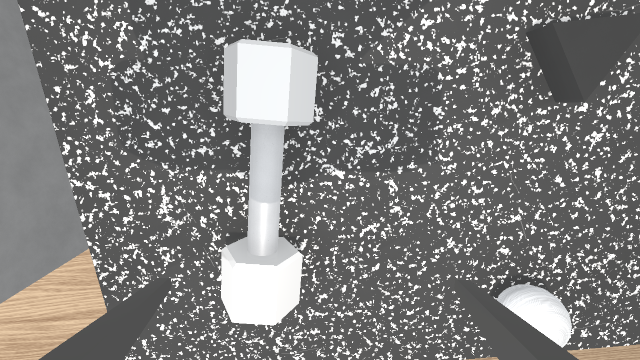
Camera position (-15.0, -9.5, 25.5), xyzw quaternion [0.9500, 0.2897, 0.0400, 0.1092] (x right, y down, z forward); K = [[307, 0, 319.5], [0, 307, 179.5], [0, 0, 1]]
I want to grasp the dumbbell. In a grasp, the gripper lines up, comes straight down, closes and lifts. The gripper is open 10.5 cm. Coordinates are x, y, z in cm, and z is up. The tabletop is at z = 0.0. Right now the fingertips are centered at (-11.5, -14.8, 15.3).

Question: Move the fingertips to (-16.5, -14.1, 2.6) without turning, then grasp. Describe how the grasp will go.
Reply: It swings in the fingers, since they grip too far from its center of mass.

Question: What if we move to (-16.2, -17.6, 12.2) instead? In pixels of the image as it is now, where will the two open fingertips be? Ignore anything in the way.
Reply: (82, 239) and (310, 241)
